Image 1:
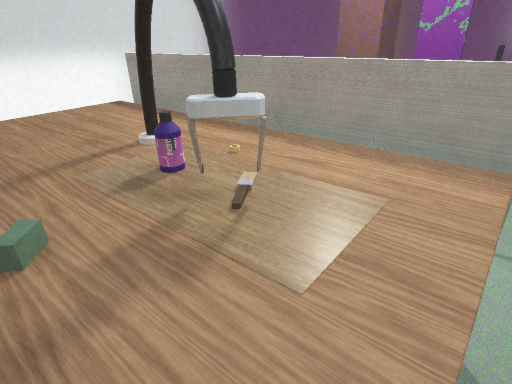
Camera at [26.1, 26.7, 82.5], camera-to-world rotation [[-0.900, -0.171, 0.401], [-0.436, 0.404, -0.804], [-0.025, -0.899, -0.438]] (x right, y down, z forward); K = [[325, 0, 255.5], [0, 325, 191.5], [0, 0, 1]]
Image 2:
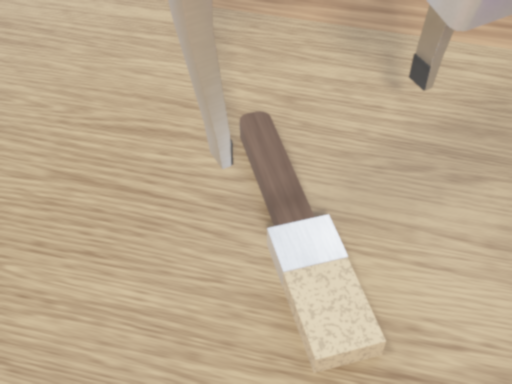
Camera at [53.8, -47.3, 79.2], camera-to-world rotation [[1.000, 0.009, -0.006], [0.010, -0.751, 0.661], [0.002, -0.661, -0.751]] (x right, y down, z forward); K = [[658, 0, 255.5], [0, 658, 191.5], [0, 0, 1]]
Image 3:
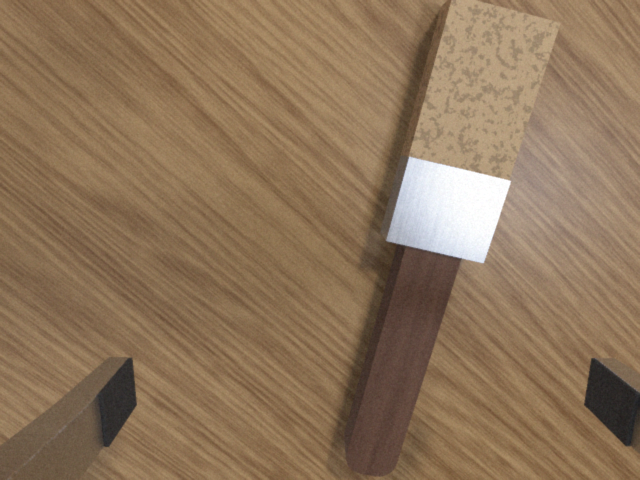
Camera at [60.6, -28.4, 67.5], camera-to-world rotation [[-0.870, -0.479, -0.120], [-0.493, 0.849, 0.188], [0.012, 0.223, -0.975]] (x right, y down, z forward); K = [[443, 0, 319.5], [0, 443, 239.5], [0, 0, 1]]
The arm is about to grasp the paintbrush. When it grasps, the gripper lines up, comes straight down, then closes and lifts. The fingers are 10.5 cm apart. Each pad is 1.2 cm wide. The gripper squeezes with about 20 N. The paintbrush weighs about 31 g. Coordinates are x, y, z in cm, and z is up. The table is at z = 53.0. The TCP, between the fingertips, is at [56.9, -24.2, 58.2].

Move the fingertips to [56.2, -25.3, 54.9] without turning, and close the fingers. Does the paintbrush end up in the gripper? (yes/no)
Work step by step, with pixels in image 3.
Open fingertips: [214, 303] and [562, 304]
Their height above the table: 1.9 cm
Way in: clear.
Between the pads: nothing. They close 0.7 cm short of it.
Answer: no

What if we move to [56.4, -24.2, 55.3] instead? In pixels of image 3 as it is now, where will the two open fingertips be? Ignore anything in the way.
[190, 337] and [543, 337]
